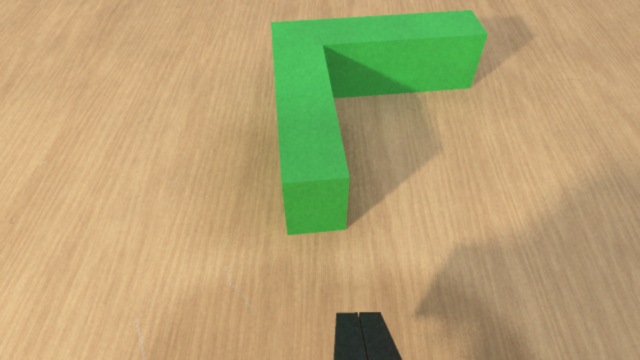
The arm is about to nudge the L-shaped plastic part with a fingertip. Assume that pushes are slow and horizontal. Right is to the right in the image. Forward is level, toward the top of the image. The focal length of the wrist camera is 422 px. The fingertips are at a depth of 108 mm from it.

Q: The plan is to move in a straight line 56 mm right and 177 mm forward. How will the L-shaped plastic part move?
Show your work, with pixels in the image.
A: The push goes from [358, 342] to [444, 1].
In the image, it goes mostly up.
The center of mass is at [347, 86]. Projected to the push's height, it's at [348, 69].
The push's line passes right of the center of mass.
Pushing up, right of the center of mass, turns it counterclockwise.
Answer: It slides, and turns counterclockwise by about 30° (seen from above).
